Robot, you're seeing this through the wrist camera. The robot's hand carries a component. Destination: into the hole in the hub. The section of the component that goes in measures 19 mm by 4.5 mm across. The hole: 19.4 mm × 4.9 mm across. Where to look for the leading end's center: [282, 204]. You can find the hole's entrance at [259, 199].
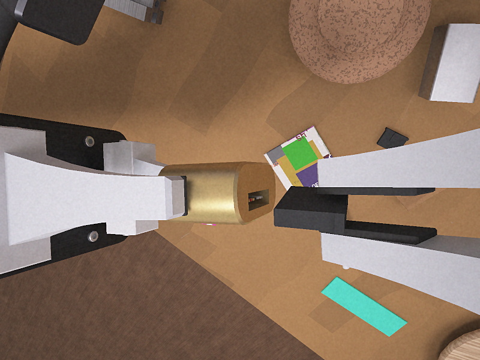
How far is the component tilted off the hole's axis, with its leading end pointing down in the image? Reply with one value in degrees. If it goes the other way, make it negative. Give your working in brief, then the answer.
Leading end at [282, 204]
10 mm back along its center line: [321, 206]
If it were straight, that would be at [321, 204]
The difference has a component of 2.2 px down in the image
At about 3.99 px/mm, that's 2.2 / 3.99 = 0.6 mm
Its tail end leans asin(0.6 / 10) = 3° that way, so its leading end points up in the image
=> -3

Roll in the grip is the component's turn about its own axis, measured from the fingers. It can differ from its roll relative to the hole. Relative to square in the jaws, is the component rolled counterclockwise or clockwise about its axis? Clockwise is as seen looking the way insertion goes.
counterclockwise

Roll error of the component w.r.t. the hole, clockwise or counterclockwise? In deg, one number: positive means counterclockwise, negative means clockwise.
13

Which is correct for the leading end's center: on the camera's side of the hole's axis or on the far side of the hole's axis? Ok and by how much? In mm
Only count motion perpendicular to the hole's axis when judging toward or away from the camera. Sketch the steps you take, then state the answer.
Leading end at [282, 204], hole at [259, 199]
Gap along the axis ≈ 9.2 mm
Pushed straight in, it lands at [249, 203]
Its miss has a component of 9.8 px towards the camera
Scale that way ≈ 1.15 px/mm
Offset = 9.8 / 1.15 = 8.5 mm
=> camera's side, 8.5 mm

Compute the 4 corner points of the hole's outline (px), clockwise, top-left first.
[248, 193], [268, 188], [269, 203], [248, 211]

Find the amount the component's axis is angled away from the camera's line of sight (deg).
77°

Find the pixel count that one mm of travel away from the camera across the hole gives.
1.1

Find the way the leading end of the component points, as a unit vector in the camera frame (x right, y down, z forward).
[-0.93, -0.04, 0.36]

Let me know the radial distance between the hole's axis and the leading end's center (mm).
8.6 mm
